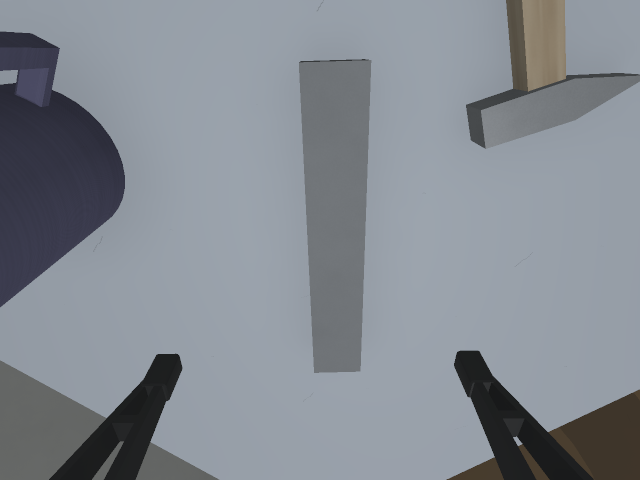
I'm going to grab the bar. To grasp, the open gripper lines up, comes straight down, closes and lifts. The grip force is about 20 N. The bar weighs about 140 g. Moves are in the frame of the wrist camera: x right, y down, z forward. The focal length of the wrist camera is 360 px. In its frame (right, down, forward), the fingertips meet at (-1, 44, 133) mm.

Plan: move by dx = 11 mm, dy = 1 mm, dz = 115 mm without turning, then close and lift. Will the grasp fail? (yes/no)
no

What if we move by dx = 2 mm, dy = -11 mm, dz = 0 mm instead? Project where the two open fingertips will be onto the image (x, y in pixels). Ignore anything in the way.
(188, 330) and (461, 327)

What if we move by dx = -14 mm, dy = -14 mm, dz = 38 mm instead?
(183, 304) and (395, 302)

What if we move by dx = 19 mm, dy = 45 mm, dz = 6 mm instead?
(238, 472) and (499, 468)

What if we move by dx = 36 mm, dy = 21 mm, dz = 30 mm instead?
(285, 384) and (508, 382)
